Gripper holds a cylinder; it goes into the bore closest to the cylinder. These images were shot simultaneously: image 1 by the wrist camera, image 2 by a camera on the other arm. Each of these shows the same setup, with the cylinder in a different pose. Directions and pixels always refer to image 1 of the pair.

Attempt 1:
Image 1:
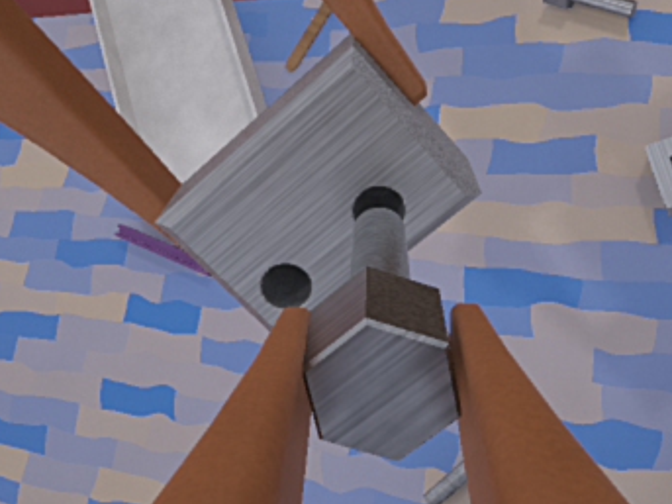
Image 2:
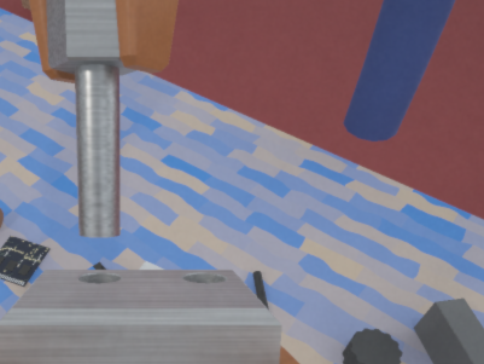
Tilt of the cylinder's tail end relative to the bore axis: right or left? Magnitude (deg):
0°
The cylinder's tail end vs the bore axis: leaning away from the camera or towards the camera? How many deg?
0°
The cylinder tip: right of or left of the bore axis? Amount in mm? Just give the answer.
0 mm
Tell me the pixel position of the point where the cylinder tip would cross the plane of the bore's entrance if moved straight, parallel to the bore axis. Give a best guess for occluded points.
(378, 212)

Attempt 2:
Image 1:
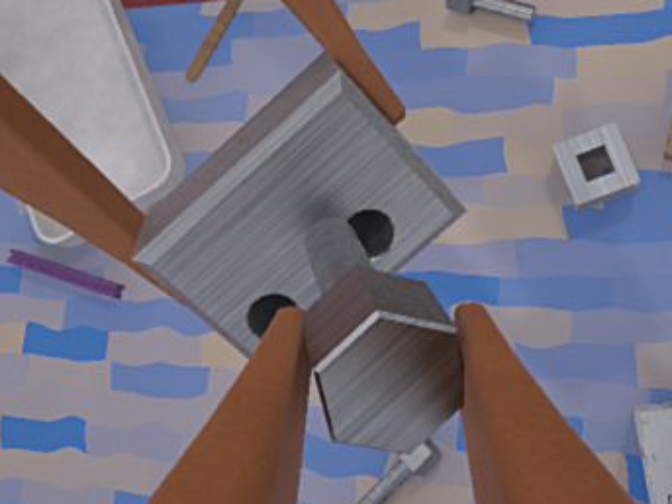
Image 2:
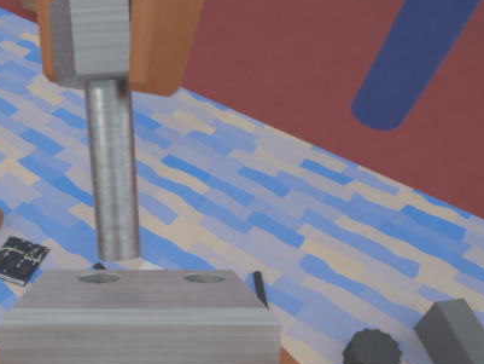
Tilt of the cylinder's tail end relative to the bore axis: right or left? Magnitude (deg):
right, 3°
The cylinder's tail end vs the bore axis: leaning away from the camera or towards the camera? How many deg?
towards, 2°
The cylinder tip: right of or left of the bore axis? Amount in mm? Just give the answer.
left, 6 mm
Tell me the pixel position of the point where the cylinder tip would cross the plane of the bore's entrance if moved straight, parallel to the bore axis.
(326, 229)

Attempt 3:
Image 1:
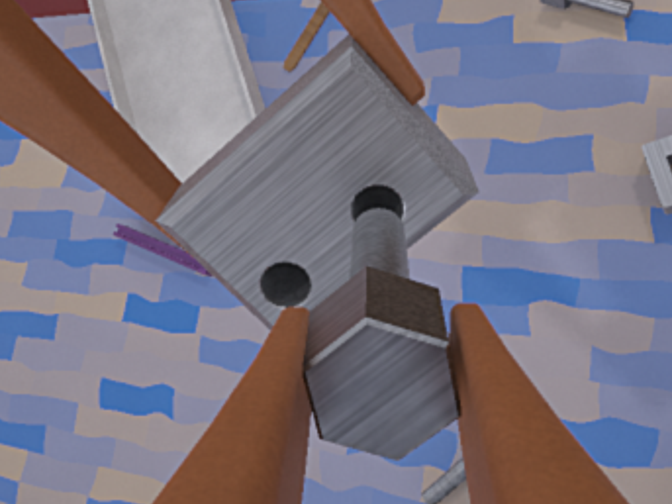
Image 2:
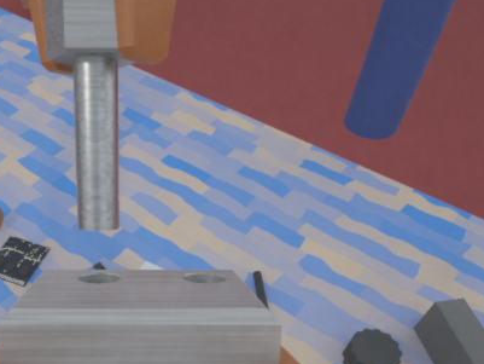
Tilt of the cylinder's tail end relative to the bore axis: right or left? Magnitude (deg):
0°
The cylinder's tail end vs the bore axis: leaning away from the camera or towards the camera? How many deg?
0°
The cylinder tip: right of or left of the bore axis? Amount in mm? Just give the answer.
0 mm
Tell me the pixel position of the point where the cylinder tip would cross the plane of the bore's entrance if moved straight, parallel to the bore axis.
(377, 210)
